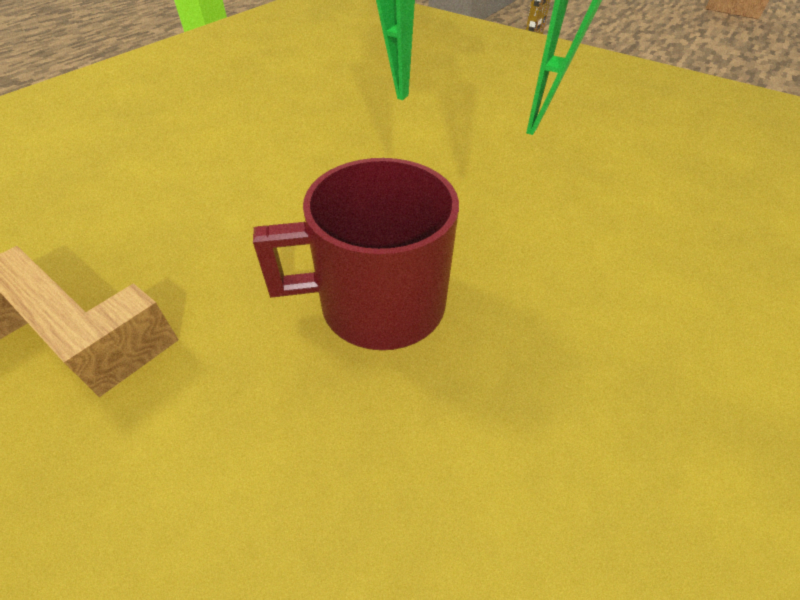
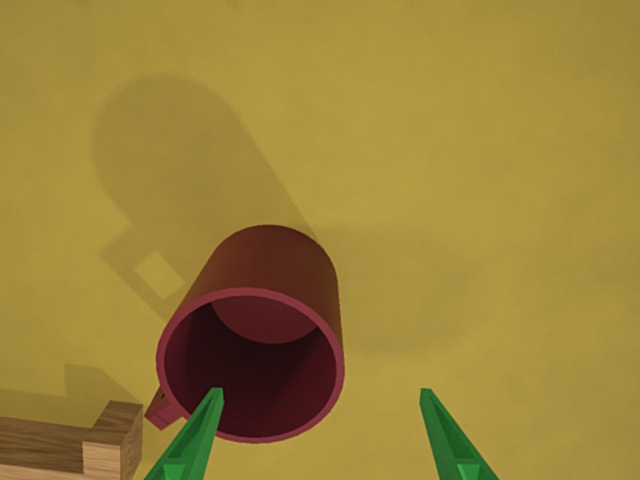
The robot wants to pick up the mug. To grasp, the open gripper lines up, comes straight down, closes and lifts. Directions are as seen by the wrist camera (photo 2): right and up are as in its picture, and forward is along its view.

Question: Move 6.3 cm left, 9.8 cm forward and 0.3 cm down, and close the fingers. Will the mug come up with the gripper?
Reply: Yes

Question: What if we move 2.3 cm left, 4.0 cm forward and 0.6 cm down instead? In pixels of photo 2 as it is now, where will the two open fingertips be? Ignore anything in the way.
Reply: (188, 373) and (338, 373)

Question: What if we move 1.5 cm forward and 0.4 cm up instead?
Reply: (232, 367) and (409, 367)

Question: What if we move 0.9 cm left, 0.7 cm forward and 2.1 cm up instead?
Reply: (198, 321) and (385, 321)

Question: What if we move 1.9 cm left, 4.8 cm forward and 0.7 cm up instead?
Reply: (204, 337) and (347, 337)
